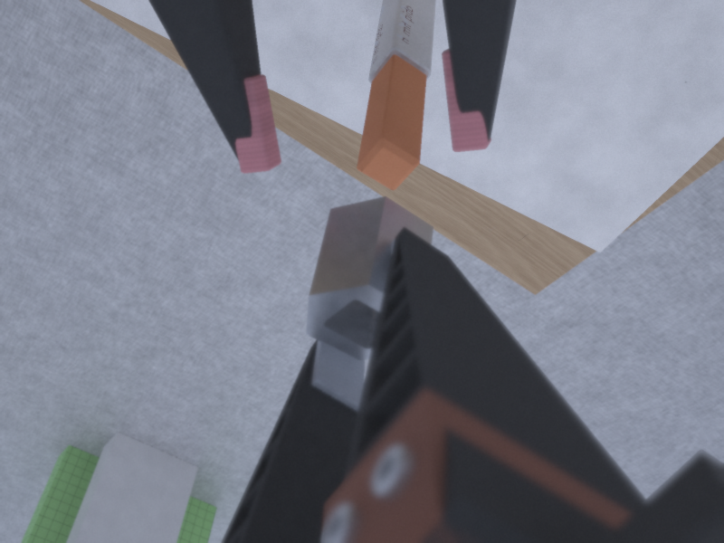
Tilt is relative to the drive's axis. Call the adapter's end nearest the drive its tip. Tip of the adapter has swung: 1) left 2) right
2
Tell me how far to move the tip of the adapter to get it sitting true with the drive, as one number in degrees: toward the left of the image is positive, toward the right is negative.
2.4°
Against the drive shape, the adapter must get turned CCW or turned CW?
CCW
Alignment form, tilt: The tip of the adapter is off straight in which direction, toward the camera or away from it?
The tip is off straight by 5.0° toward the camera.
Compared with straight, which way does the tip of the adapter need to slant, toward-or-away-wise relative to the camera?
Away from the camera
